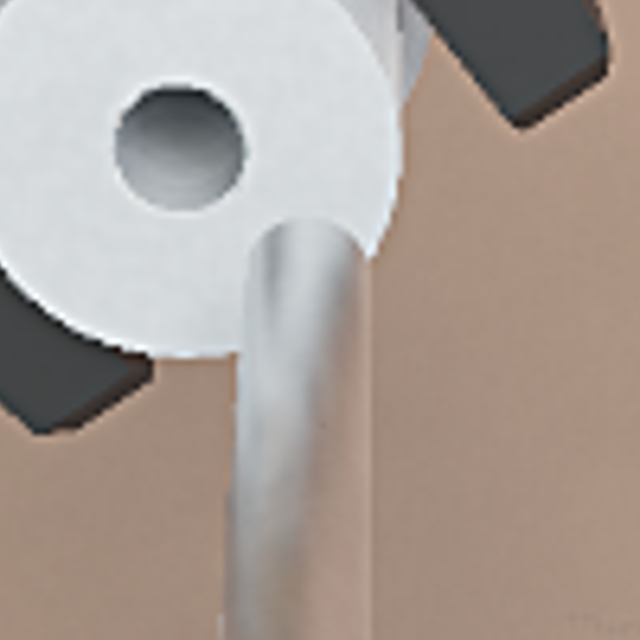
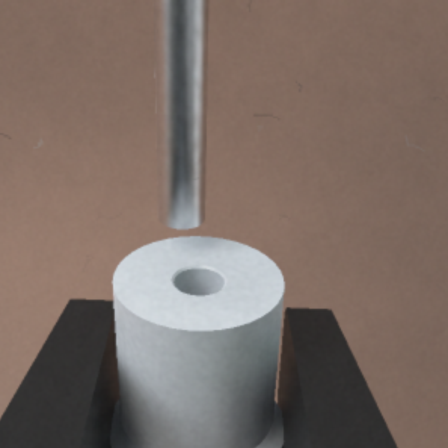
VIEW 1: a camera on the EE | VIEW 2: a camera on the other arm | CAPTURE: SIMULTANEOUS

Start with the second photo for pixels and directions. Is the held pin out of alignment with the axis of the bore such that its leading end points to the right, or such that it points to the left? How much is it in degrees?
0°

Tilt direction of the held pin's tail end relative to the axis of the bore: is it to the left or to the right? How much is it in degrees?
0°

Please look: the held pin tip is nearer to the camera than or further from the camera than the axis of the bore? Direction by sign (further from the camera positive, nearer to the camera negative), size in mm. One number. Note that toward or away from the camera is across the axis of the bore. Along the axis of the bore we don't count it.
6

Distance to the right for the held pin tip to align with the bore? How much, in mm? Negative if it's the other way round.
2
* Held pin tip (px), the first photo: [307, 276]
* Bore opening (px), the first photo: [179, 151]
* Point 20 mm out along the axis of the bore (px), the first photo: [152, 370]
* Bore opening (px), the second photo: [199, 280]
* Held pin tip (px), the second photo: [181, 217]
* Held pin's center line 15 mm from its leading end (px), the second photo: [181, 62]
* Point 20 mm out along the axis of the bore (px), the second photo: [202, 70]
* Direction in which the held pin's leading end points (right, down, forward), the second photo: [-0.06, 0.77, 0.63]
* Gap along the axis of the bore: 4 mm
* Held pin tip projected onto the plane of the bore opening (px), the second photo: [181, 249]
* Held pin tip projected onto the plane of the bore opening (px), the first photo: [309, 240]
